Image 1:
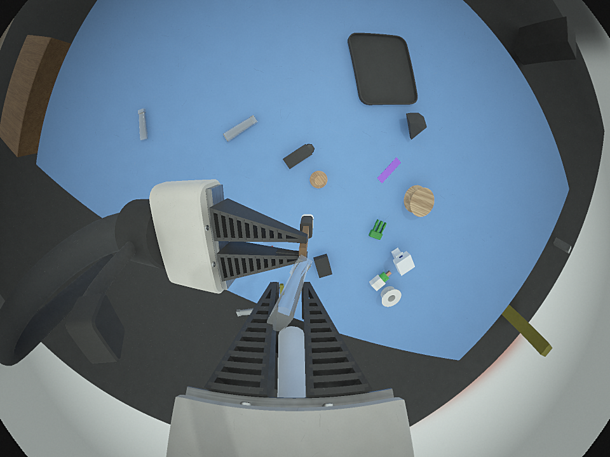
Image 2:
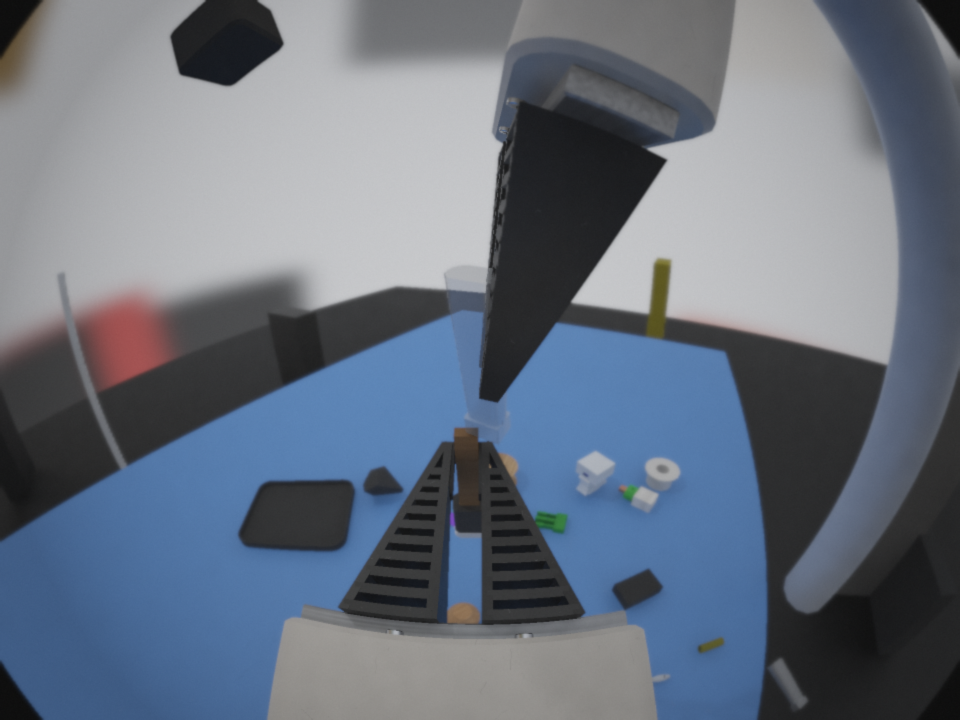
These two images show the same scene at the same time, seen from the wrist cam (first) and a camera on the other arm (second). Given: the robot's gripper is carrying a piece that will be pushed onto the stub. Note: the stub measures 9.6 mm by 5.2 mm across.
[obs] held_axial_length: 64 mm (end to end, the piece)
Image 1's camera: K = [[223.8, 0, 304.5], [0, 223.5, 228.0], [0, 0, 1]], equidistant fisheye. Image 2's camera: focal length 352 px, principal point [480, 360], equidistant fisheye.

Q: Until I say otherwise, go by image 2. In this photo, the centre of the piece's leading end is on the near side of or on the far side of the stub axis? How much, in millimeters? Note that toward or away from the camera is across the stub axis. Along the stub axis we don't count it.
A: 0 mm
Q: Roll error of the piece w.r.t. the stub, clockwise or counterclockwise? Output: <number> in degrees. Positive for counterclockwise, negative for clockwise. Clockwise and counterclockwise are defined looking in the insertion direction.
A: -30
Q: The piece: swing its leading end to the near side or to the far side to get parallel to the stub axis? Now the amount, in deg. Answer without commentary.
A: 6° to the near side
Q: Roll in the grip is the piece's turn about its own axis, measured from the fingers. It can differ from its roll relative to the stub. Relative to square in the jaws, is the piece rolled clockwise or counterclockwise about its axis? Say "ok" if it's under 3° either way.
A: Clockwise
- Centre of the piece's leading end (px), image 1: [301, 264]
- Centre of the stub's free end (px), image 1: [302, 253]
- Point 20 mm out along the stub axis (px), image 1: [300, 267]
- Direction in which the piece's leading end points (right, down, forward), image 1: [0.17, -0.30, 0.94]
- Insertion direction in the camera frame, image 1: [0.06, -0.36, 0.93]
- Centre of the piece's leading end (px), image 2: [488, 429]
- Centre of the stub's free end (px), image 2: [466, 431]
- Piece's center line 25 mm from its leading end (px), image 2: [484, 381]
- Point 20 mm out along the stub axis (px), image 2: [464, 390]
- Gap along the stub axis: 1 mm
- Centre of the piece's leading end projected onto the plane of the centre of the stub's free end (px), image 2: [488, 432]
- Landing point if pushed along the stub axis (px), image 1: [302, 263]
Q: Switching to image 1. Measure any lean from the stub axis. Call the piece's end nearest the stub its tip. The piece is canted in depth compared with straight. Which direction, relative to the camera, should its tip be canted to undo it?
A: Toward the camera
